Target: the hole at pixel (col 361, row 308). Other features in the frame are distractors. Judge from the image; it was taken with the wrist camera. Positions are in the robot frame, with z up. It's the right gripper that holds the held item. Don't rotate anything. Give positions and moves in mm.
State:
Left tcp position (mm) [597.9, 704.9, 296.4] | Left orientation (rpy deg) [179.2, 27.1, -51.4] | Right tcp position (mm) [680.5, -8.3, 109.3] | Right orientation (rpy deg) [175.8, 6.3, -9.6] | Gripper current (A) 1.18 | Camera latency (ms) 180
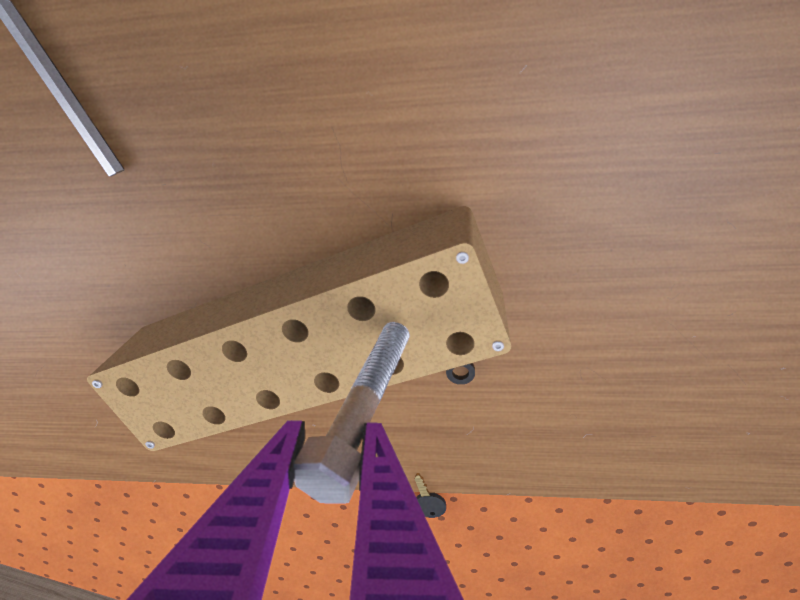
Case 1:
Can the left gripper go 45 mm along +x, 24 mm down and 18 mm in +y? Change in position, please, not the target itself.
[45.0, 18.0, -24.0]
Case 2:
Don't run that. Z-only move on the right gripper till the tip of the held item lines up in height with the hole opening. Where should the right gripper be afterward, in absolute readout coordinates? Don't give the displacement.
[680.5, -8.3, 102.7]
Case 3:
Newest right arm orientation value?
[175.8, 6.3, -9.6]
